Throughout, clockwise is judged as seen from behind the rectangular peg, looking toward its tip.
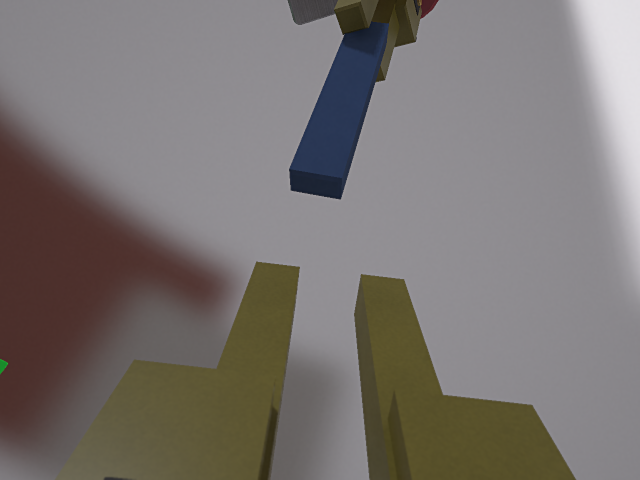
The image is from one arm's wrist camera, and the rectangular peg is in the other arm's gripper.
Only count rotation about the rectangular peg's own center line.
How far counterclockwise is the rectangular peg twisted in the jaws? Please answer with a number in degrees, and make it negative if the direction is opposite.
22
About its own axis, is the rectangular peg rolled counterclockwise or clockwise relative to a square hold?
Counterclockwise
